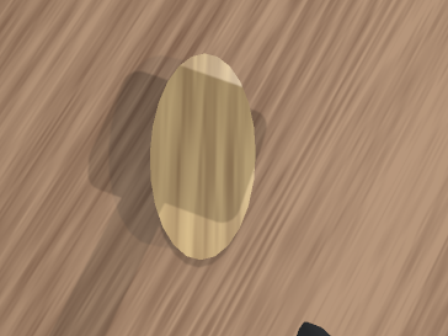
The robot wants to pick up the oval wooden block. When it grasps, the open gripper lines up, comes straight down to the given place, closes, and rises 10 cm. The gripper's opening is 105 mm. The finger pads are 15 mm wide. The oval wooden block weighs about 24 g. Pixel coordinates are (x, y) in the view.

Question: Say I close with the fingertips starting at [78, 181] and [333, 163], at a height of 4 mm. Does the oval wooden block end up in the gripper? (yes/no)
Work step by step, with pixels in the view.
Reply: Way in: clear.
The fingers overlap it by 12 mm from their tips.
Width at the pads: 40 mm
Once gripped, the pads press on it head-on.
Weight: about 24 g
Center of mass: [204, 154], 7 mm horizontally from the middle of where it's gripped
The pads can hold that.
Answer: yes
